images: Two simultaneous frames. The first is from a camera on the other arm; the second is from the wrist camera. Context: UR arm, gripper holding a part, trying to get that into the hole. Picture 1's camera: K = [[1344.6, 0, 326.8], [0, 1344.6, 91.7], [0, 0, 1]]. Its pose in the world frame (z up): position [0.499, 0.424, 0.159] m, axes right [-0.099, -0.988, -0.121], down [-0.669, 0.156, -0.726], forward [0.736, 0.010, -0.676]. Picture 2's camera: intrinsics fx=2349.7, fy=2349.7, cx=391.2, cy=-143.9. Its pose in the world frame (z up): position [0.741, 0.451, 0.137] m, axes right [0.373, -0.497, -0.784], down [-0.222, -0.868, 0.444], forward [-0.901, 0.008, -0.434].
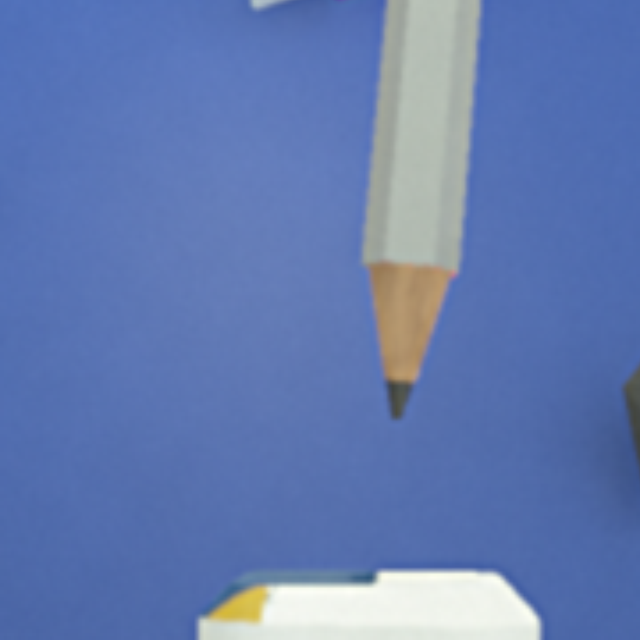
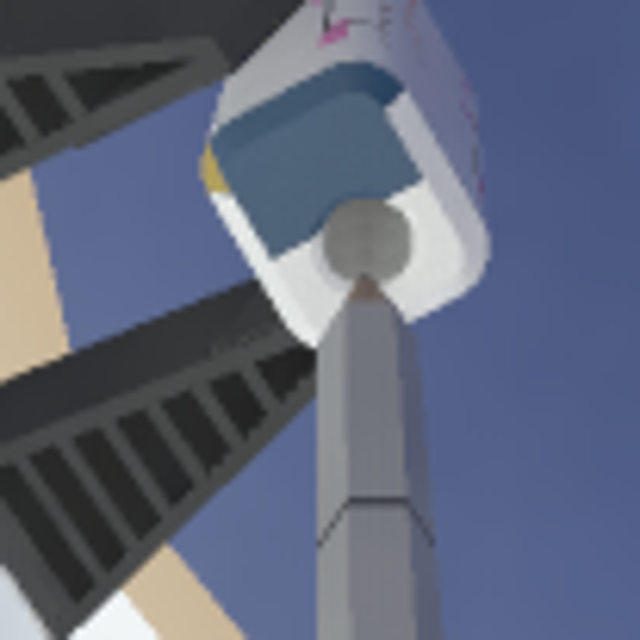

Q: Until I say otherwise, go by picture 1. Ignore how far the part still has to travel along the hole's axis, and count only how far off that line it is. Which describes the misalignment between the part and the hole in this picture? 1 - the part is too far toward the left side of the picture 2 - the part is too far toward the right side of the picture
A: 1
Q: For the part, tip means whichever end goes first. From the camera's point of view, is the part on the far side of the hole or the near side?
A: The far side
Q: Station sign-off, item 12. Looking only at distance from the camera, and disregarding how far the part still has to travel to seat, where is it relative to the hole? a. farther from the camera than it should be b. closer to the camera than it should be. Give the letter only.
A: a
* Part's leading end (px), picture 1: (396,419)
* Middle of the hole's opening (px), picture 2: (367,245)
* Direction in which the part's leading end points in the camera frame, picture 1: [-0.10, 0.96, -0.25]
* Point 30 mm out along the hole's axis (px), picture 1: (411,185)
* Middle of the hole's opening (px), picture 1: (414,579)
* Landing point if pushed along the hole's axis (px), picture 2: (368,228)
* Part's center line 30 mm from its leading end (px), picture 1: (429,51)
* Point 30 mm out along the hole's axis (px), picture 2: (359,381)
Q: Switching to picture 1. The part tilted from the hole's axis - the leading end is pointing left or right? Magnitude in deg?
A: Left, 6 degrees
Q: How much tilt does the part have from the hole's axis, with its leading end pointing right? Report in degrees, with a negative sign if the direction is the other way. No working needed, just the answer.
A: -6
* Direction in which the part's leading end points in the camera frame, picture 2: [-0.03, -0.26, 0.96]
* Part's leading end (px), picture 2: (365,275)
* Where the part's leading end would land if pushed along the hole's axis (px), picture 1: (397,577)
